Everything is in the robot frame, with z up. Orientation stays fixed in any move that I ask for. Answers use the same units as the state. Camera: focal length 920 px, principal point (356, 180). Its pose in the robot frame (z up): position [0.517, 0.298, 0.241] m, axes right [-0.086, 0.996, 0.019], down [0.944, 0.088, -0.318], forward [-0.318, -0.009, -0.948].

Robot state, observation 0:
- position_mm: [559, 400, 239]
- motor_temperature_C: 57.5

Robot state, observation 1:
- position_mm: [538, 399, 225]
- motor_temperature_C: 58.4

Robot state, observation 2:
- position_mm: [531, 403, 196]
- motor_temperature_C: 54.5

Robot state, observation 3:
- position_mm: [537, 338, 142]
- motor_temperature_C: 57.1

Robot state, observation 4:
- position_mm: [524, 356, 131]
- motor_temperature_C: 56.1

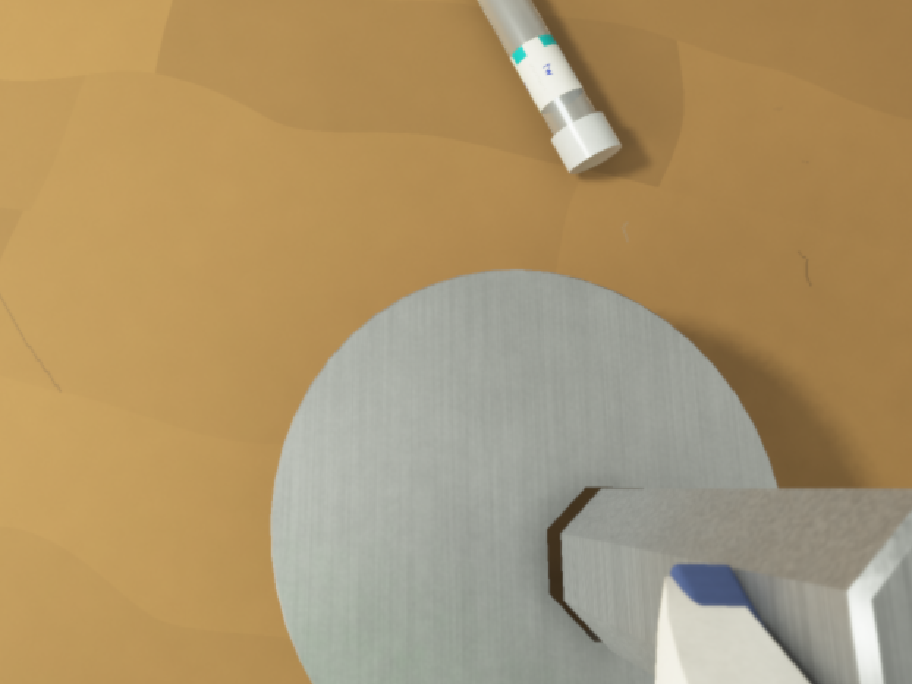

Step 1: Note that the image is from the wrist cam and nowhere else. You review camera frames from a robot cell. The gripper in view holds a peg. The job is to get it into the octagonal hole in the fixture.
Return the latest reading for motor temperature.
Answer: 56.1 C
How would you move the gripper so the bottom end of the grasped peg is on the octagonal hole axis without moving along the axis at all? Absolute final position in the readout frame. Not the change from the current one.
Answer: [524, 356, 131]
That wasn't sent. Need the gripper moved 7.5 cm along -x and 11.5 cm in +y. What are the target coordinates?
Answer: [449, 471, 131]
